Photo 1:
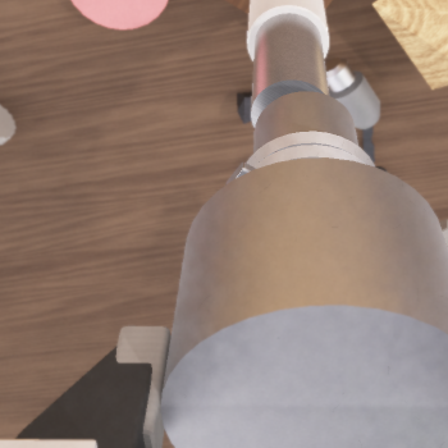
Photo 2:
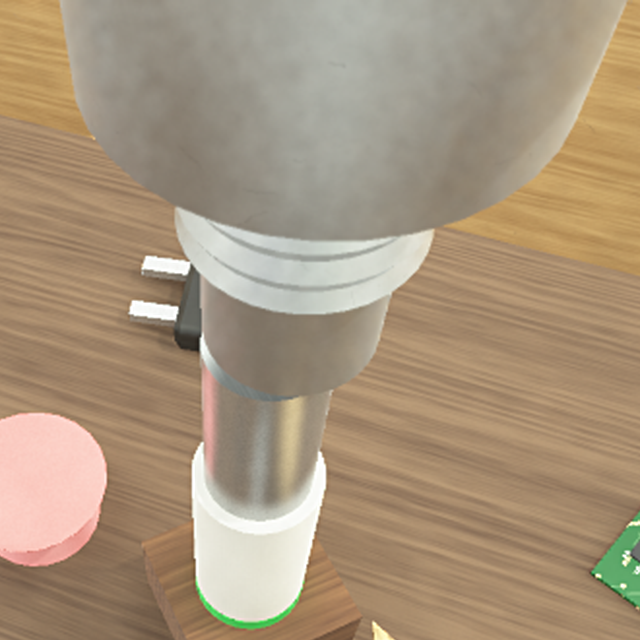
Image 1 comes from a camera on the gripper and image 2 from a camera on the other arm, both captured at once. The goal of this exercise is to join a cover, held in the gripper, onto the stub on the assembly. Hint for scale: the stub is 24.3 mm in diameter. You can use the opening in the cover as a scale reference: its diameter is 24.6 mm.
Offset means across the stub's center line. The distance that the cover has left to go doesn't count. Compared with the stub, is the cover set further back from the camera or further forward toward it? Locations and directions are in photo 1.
Further back
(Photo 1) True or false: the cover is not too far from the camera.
False
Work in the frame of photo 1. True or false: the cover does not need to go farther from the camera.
True
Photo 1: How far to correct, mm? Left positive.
4 mm
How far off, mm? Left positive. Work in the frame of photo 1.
-4 mm
